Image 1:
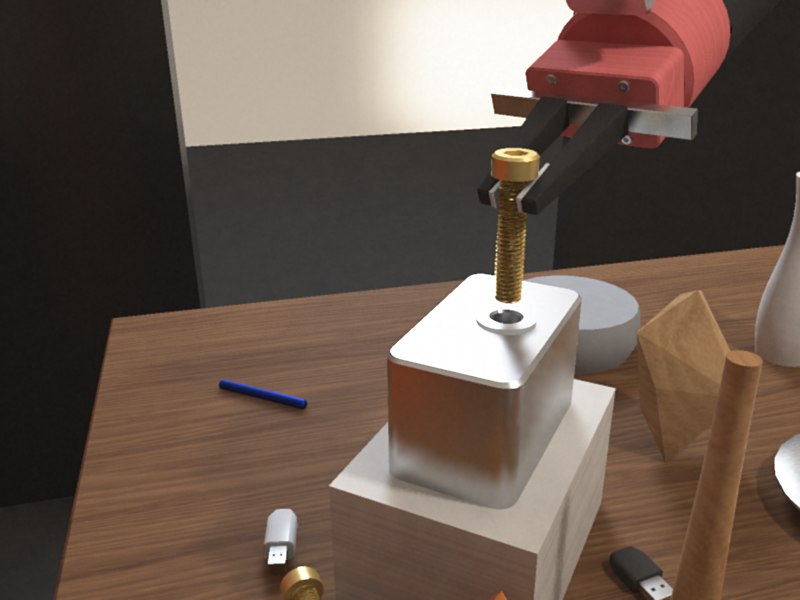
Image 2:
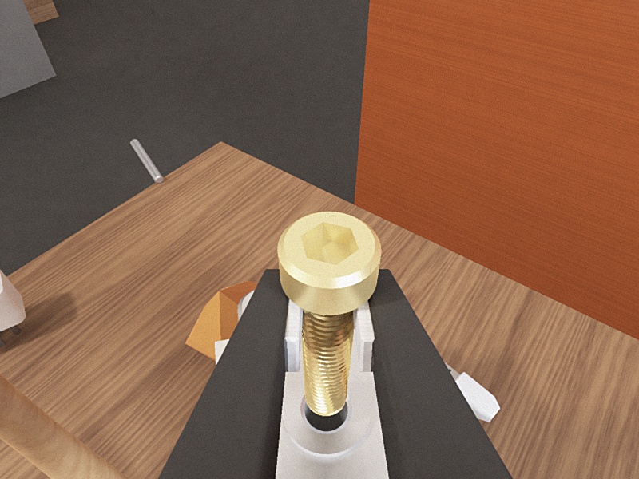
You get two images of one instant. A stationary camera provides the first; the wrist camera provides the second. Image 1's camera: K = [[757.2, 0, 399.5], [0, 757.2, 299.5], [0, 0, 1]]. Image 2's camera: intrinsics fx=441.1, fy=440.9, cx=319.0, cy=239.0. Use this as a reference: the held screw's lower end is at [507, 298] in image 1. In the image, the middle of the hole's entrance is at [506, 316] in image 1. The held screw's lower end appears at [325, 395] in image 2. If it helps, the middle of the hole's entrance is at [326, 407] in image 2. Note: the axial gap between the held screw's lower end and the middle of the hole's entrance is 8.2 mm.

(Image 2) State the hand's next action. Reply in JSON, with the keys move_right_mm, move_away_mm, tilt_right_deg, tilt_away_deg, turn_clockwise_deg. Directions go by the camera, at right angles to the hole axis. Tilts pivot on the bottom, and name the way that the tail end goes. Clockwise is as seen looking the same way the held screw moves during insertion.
{"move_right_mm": 0.2, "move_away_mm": 0.1, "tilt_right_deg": 0, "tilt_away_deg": 0, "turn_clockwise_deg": 0}
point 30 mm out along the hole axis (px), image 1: [509, 250]
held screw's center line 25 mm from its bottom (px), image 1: [510, 243]
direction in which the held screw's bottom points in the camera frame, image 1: [0.01, 0.91, 0.41]
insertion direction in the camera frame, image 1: [0.01, 0.91, 0.41]
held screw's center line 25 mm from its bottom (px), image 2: [326, 350]
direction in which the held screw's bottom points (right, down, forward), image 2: [0.00, 0.69, 0.72]
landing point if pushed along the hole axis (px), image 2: [325, 407]
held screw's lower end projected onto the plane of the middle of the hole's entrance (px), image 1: [506, 316]
